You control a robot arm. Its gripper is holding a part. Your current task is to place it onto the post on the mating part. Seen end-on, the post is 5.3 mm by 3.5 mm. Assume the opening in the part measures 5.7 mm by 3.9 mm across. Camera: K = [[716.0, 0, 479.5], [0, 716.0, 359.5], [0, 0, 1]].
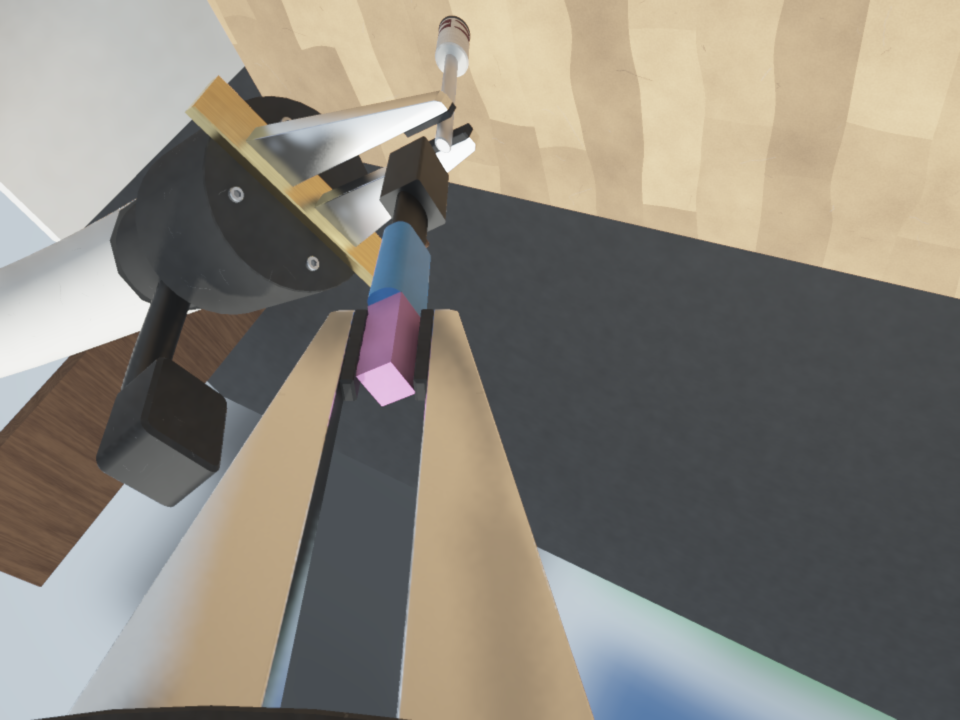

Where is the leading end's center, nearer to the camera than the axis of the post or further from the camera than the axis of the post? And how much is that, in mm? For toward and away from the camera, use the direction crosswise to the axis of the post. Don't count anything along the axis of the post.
Nearer, 5 mm

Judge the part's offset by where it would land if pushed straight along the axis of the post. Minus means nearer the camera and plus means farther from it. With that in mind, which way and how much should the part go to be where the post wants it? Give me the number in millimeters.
+5 mm

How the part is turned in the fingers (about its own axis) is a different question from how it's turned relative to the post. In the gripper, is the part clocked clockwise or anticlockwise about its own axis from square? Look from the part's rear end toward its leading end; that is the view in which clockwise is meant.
Anticlockwise

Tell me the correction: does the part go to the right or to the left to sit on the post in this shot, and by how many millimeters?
To the right, 5 millimeters

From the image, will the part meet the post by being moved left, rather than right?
No

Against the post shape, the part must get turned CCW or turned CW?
CCW
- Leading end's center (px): [419, 165]
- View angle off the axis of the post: 25°
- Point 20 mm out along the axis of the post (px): [439, 181]
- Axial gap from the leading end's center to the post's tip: 24 mm
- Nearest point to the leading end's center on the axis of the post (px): [438, 188]
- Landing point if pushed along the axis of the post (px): [425, 123]
